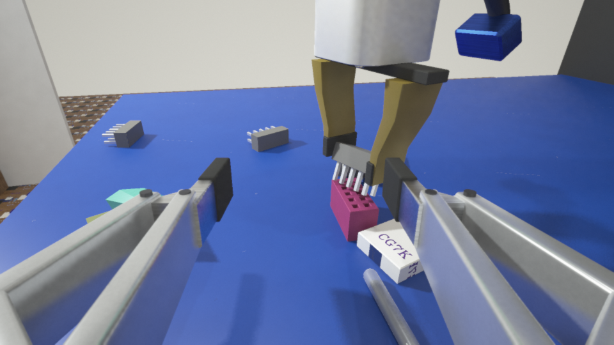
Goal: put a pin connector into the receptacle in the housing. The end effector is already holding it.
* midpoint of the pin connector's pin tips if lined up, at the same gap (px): x=354, y=187
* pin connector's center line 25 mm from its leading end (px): x=362, y=152
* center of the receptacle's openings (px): x=353, y=192
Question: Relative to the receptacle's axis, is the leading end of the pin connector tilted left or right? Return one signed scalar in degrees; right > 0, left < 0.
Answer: -10.4
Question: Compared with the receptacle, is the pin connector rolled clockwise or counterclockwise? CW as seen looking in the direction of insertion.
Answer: counterclockwise
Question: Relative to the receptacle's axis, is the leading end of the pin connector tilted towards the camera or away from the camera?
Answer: towards
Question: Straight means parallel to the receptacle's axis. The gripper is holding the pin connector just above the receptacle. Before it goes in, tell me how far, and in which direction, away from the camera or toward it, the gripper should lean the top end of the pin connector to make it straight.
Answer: 19.1 degrees, toward the camera
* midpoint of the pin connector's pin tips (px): x=352, y=187
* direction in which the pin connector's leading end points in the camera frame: [-0.25, 0.95, 0.18]
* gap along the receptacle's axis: 4 mm
